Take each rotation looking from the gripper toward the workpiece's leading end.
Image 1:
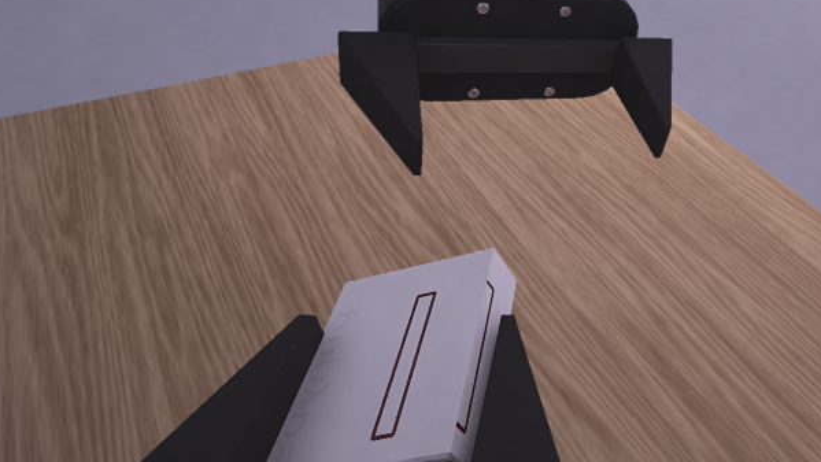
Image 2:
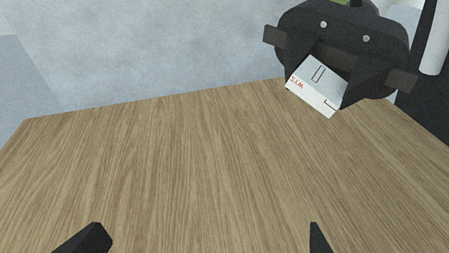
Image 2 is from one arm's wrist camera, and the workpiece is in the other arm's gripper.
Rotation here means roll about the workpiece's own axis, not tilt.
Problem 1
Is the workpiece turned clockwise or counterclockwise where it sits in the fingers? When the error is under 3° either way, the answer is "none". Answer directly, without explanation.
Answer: counterclockwise
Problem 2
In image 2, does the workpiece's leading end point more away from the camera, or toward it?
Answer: toward
